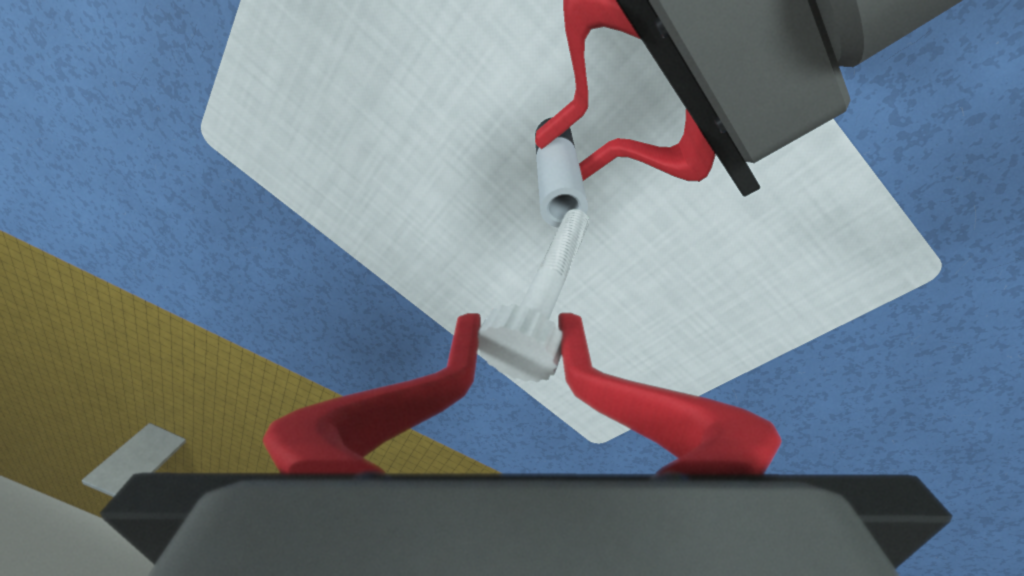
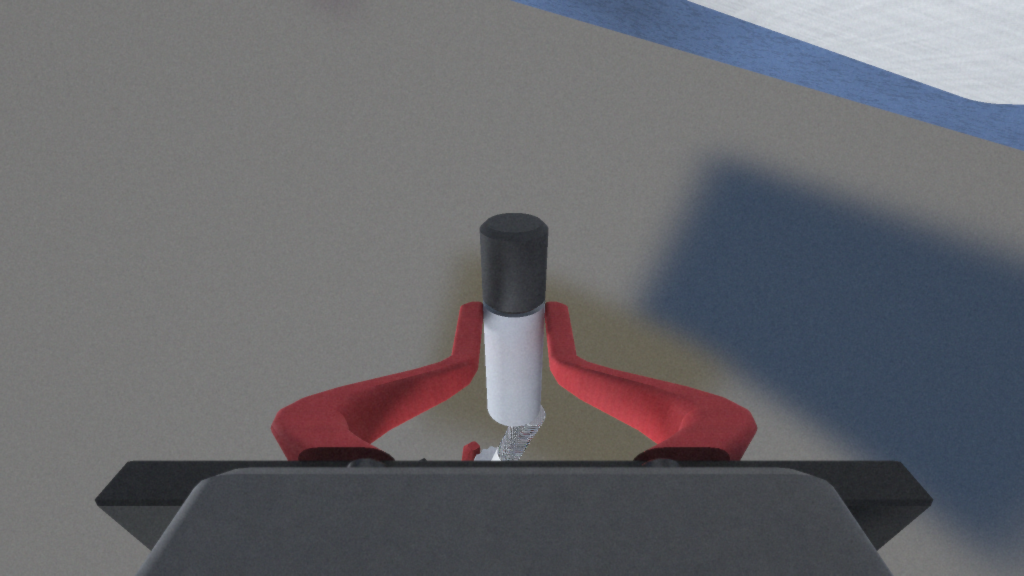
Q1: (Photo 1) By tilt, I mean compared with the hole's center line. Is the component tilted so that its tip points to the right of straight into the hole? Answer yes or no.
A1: yes
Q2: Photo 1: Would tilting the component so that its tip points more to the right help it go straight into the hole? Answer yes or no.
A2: no
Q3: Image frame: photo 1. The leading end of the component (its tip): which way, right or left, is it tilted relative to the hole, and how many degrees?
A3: Right, 21°
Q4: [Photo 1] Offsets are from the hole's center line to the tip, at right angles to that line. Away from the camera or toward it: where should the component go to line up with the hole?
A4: Toward it
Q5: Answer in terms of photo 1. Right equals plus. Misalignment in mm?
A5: 3.3 mm
